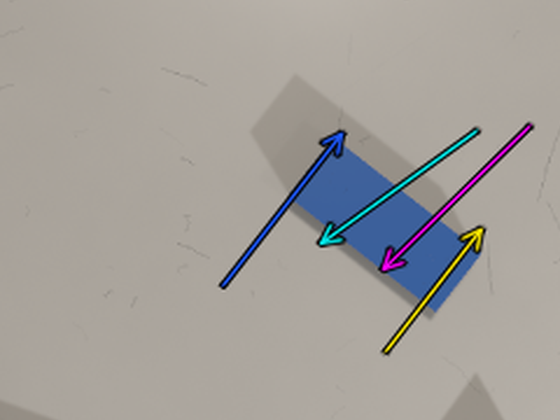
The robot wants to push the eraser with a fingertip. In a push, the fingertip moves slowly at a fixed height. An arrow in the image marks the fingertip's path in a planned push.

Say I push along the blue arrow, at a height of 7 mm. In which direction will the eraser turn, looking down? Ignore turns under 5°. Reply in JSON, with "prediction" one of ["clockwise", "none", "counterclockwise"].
{"prediction": "clockwise"}

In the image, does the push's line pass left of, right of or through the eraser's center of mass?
Left of it

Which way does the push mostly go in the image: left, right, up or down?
up

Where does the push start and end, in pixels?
From [223, 285] to [341, 133]
